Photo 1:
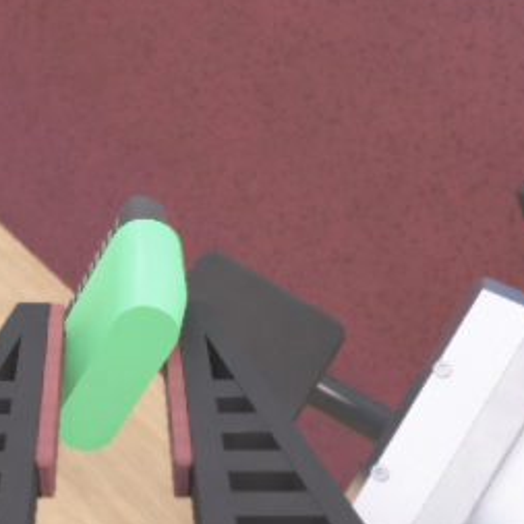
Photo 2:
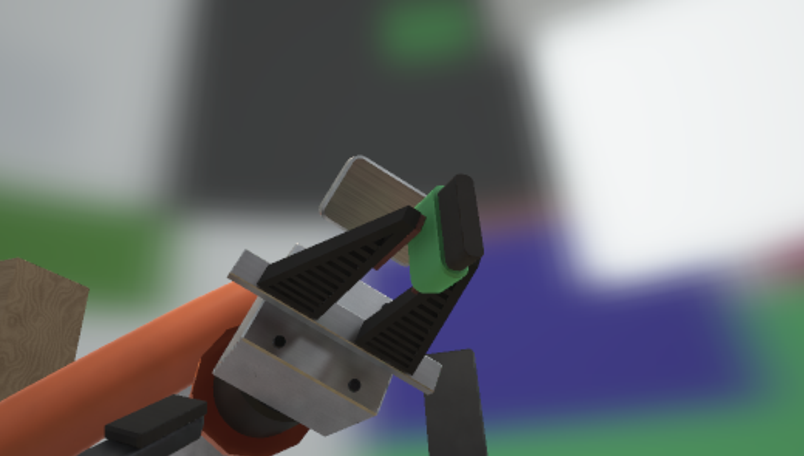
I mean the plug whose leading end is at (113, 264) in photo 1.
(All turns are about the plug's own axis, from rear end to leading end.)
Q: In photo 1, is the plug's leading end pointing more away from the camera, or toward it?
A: Away
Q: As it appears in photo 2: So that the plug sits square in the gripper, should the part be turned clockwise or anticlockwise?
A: Clockwise
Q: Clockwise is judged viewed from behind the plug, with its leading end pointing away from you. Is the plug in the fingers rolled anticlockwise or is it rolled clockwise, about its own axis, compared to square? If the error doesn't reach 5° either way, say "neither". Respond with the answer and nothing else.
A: Clockwise
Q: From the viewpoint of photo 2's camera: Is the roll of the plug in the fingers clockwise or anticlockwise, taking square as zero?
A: Anticlockwise
